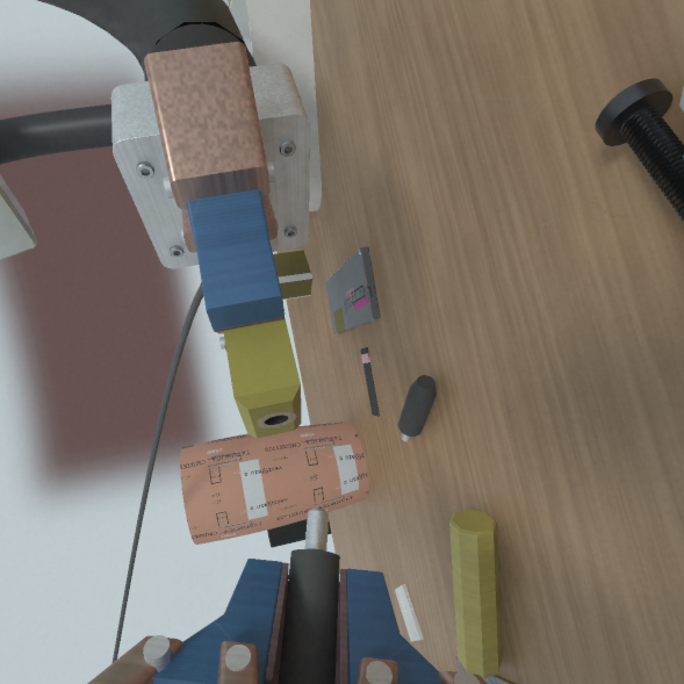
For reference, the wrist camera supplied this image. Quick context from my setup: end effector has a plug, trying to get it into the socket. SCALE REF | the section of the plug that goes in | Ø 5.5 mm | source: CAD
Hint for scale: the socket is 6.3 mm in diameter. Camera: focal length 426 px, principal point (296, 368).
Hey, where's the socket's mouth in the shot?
(276, 420)
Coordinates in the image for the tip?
(318, 510)
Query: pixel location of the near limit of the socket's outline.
(275, 415)
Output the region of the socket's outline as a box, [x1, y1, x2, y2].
[264, 415, 288, 424]
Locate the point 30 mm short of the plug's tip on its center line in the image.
(309, 644)
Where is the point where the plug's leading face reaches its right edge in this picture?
(325, 510)
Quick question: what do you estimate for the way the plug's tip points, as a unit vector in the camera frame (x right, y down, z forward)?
[0.10, -0.82, 0.56]
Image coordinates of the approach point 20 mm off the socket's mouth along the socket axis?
(292, 501)
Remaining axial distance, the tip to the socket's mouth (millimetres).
21.0 mm
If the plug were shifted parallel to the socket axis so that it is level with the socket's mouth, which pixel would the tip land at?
(301, 435)
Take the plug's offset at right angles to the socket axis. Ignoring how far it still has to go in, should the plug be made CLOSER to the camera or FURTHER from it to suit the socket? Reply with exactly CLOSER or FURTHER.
CLOSER
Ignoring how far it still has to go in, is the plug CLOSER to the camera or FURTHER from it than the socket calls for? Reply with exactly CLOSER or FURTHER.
FURTHER
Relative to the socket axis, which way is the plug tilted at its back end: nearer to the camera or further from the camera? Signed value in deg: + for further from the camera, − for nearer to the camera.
-8.6
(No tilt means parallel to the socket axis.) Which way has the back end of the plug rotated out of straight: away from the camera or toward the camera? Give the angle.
Toward the camera, 8.6°
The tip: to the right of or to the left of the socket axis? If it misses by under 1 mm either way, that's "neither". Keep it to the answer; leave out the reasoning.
right
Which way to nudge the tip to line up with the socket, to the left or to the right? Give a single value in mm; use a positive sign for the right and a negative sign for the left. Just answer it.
-5.7
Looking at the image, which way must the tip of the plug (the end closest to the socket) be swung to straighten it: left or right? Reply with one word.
left
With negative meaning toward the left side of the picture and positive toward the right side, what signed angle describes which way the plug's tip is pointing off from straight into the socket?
+17.1°
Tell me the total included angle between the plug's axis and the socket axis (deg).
19.1 degrees
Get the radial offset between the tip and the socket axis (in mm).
18.1 mm
